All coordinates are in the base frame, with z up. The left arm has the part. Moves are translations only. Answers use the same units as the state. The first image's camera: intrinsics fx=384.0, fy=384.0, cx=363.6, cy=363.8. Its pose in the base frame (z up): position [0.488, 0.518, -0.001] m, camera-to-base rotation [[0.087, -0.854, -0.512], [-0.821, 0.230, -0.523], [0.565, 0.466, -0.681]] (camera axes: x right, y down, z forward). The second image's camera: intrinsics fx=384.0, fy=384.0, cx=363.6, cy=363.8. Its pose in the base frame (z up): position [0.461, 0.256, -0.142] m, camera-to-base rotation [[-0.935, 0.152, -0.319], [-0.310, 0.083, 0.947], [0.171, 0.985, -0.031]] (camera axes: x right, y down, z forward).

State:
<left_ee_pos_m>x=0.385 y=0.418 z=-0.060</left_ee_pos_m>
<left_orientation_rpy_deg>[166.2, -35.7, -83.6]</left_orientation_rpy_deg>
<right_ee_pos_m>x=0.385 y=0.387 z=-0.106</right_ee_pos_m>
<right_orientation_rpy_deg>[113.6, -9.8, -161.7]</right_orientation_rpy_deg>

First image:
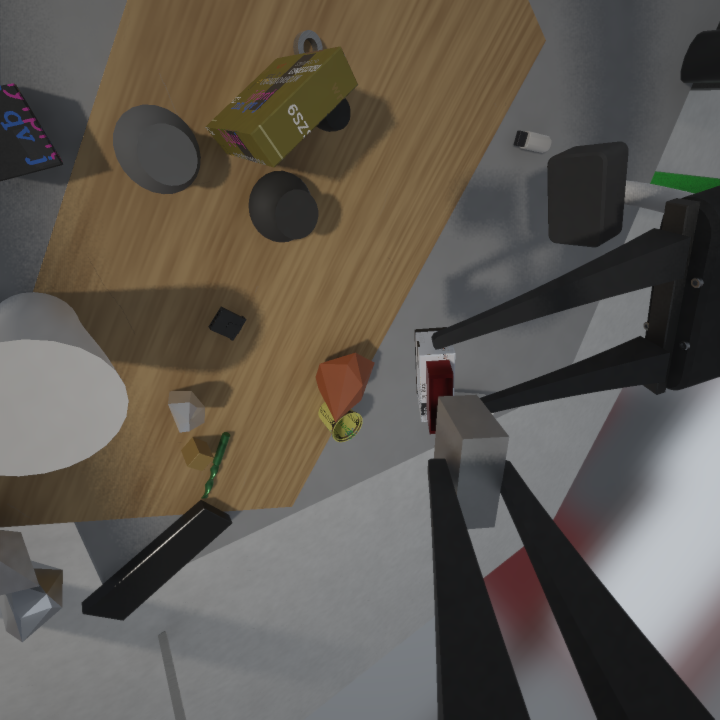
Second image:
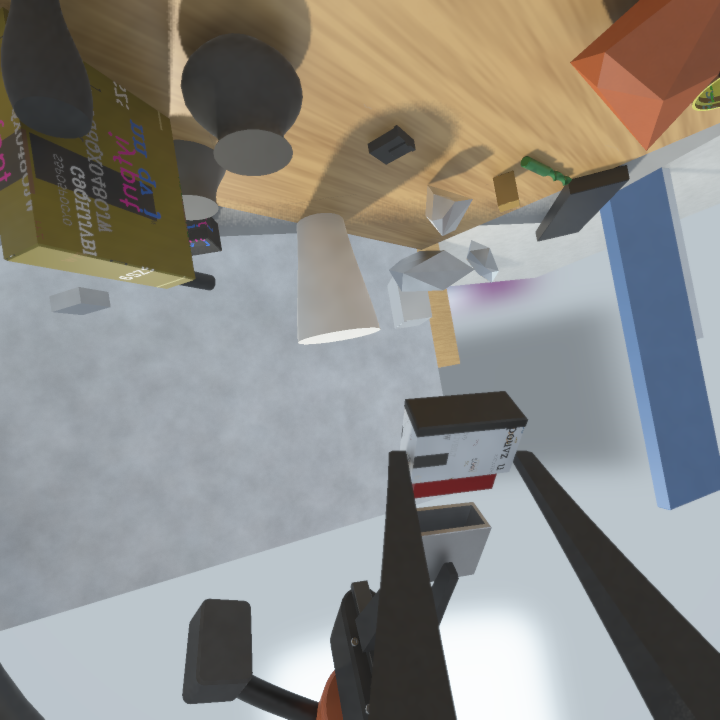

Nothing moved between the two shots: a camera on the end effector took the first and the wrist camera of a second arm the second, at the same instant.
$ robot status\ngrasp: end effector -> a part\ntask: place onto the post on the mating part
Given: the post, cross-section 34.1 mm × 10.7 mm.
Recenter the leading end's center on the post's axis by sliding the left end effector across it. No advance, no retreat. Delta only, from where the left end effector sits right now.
x=0.000 y=0.002 z=-0.001
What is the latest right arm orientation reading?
[113.6, -9.8, -161.7]
